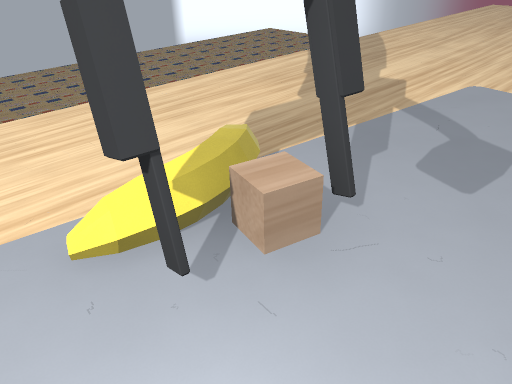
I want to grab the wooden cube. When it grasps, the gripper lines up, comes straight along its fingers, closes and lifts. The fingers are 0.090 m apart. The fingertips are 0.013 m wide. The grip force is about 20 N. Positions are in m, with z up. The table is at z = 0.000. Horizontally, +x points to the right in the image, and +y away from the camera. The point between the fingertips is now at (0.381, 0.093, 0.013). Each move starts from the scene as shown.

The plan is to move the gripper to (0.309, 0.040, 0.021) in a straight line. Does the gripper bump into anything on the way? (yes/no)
yes

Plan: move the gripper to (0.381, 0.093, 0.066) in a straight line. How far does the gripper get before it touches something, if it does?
All the way

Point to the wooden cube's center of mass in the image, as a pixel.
(275, 200)

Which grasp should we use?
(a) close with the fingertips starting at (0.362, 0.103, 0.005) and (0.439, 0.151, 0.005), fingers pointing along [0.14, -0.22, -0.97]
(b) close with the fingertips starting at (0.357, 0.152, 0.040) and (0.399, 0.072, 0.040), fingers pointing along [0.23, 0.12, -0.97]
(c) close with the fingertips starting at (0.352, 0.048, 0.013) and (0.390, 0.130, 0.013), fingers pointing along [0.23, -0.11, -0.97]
(a)

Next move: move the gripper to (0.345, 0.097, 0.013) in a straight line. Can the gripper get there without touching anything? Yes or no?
No

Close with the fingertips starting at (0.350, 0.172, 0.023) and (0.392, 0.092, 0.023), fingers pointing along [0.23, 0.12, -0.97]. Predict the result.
A finger hits the banana on the way in.

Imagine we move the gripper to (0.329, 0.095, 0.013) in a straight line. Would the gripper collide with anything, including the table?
Yes.
